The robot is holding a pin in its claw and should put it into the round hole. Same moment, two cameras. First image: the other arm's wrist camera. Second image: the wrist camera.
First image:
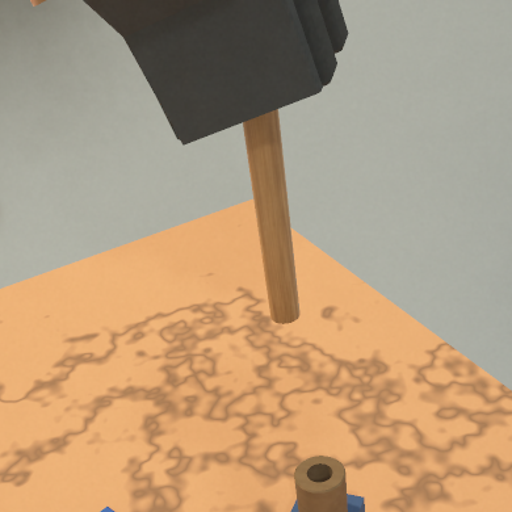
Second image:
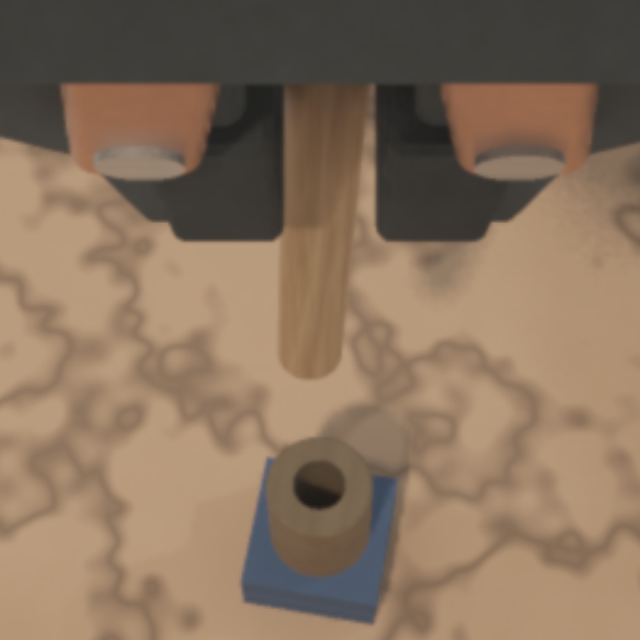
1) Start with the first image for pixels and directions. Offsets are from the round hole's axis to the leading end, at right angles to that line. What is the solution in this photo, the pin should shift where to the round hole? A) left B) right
B

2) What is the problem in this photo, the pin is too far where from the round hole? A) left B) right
A

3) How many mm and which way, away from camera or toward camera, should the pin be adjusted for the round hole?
1.5 mm toward the camera.

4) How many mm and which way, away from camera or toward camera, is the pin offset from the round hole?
1.5 mm away from the camera.

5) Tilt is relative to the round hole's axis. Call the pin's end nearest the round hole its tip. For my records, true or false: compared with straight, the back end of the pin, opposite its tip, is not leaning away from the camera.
True

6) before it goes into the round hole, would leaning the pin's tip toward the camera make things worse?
no

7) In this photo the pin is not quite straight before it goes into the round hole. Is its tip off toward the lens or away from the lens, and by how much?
Away from the lens, 2.2°
